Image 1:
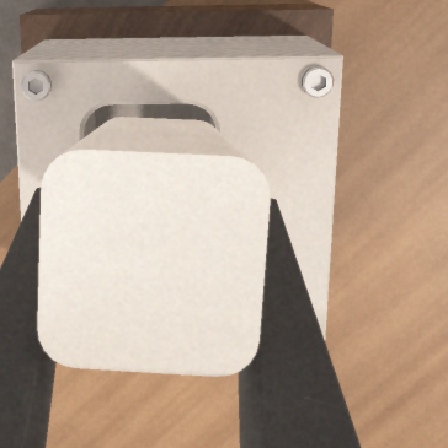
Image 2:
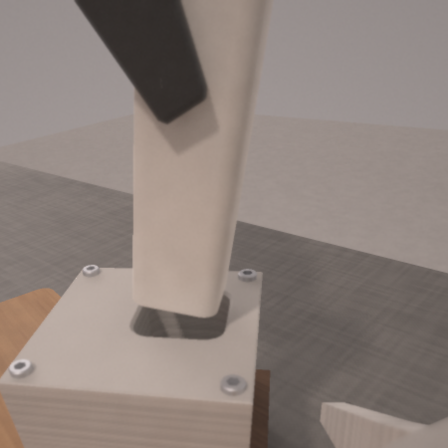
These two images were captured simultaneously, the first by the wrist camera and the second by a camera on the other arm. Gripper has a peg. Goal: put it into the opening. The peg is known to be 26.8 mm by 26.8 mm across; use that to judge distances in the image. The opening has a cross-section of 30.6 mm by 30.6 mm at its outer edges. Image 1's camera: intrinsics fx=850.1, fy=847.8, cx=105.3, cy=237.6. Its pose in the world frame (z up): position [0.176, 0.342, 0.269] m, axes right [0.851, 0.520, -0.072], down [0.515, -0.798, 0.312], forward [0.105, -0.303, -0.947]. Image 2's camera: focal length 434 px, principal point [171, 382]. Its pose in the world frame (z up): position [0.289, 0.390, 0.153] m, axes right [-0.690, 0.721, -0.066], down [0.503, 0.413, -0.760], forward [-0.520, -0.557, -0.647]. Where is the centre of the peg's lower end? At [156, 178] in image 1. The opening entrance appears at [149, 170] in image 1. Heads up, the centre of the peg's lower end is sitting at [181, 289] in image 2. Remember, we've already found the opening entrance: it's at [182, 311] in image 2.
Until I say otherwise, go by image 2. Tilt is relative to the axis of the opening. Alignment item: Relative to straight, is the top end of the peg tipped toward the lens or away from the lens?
The top end is tipped 2° toward the lens.
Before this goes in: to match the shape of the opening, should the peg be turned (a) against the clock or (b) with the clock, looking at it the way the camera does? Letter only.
a
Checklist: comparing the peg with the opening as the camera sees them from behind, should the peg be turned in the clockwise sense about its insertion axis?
No
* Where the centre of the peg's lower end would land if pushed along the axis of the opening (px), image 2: [182, 313]
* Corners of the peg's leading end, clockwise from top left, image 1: [99, 115], [221, 121], [213, 240], [94, 234]
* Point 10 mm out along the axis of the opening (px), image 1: [148, 180]
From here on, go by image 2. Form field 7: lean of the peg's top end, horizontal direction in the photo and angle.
Right, 7°
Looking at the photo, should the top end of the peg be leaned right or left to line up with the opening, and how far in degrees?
Left, 7°
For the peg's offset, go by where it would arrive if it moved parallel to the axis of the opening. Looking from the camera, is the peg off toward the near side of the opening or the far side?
Near side
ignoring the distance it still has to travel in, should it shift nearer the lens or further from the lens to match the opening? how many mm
further from the lens, 2 mm
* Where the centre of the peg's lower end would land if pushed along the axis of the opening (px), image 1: [157, 169]
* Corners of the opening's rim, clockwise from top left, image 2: [149, 287], [231, 290], [223, 339], [127, 333]
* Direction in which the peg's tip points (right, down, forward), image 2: [-0.06, 0.74, 0.67]
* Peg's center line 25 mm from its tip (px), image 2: [188, 212]
